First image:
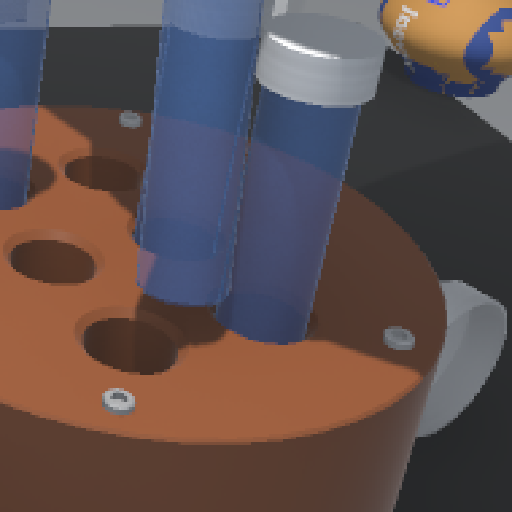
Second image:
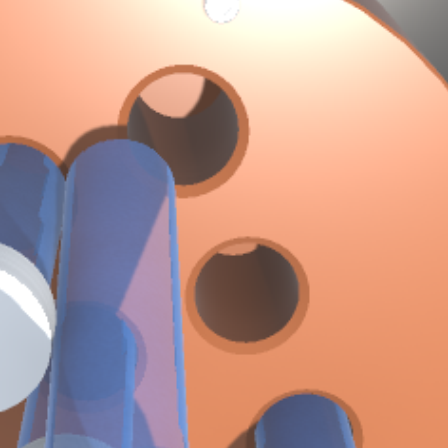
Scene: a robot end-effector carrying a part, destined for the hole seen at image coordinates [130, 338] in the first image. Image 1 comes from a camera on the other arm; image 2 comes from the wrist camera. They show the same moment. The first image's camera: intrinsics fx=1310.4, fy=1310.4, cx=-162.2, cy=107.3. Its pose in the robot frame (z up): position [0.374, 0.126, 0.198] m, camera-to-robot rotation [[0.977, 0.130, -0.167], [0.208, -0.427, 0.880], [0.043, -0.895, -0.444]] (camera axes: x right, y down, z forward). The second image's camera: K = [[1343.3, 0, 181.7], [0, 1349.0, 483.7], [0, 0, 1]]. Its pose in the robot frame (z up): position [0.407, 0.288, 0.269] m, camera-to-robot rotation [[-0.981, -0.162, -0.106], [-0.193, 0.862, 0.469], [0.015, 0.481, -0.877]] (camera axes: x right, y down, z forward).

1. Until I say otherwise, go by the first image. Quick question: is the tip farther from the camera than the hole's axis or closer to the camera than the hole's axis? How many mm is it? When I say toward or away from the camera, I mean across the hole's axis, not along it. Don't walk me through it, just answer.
farther, 9.7 mm
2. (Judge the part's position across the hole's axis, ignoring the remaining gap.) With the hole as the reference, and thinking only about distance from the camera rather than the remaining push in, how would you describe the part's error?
Further from the camera than the target
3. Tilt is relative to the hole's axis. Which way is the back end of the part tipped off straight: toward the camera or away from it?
The back end is tipped away from the camera.
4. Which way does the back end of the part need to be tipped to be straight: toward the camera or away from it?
The back end needs to be tipped toward the camera.
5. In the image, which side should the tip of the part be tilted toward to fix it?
Left
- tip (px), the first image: [181, 290]
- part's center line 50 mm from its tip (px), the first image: [208, 41]
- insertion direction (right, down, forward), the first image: [-0.04, 0.89, 0.44]
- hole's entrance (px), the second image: [183, 132]
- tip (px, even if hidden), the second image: [120, 187]
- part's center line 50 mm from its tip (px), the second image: [118, 364]
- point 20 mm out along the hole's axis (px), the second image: [185, 166]
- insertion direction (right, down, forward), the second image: [-0.02, -0.48, 0.88]
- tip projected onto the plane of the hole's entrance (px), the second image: [121, 175]
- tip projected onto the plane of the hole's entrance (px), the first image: [176, 320]
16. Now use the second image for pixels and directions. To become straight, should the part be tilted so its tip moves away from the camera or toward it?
It should be tilted so its tip moves away from the camera.
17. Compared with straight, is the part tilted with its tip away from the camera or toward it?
It's tilted with its tip toward the camera.
